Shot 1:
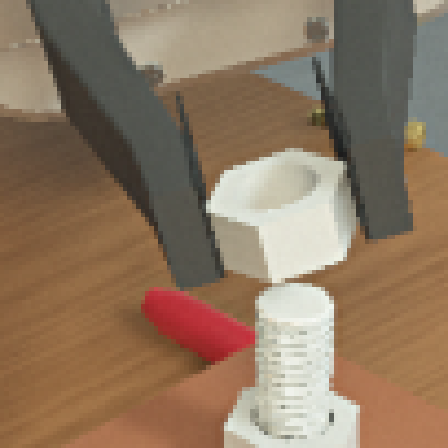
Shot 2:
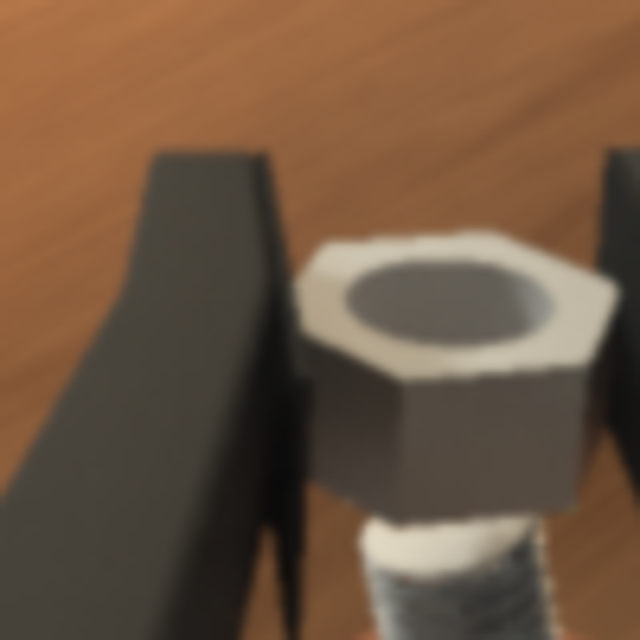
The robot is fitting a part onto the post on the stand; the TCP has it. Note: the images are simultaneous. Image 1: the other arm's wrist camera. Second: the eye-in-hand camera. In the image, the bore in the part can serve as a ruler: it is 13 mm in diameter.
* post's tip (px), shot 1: [294, 301]
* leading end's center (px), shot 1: [290, 244]
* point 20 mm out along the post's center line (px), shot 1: [297, 184]
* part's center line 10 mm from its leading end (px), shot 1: [276, 187]
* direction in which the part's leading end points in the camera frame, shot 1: [0.22, 0.78, 0.59]
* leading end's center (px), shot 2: [440, 448]
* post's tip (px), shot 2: [448, 524]
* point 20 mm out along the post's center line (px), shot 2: [394, 255]
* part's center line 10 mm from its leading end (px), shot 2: [450, 304]
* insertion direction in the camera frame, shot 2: [0.23, 0.94, 0.25]
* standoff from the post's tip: 8 mm
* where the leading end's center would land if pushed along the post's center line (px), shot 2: [461, 552]
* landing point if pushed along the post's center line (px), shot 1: [289, 289]
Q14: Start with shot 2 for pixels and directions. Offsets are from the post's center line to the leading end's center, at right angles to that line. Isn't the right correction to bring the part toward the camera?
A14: No
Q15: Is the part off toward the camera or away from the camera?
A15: toward the camera
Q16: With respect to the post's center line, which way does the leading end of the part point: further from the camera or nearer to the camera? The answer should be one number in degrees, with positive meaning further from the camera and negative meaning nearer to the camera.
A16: -1
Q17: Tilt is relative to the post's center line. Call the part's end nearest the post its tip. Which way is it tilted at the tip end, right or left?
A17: left
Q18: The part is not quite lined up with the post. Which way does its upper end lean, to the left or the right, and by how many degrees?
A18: To the right, 13°
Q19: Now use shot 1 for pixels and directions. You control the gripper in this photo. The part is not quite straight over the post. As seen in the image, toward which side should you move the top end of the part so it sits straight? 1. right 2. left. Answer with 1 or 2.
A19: 1
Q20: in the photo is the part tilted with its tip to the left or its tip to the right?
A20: right
